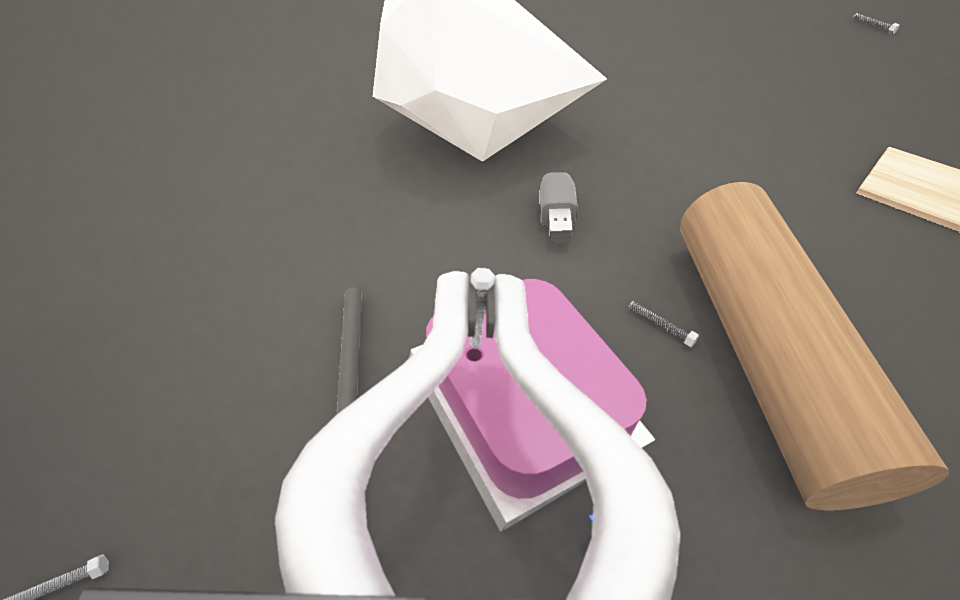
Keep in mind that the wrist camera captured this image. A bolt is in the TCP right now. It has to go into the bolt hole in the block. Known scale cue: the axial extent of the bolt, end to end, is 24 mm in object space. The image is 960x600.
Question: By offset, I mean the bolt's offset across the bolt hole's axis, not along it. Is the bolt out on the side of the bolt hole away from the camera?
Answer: No
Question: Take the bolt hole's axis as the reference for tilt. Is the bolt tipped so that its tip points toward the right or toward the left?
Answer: Its tip points toward the left.
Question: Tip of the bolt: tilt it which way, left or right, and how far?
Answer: 3° to the right
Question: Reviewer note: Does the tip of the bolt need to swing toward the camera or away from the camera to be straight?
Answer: The tip needs to swing 5° away from the camera.
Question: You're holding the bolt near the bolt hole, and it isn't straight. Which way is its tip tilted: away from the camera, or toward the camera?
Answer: toward
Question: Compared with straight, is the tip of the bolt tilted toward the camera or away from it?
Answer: The tip is tilted 5° toward the camera.
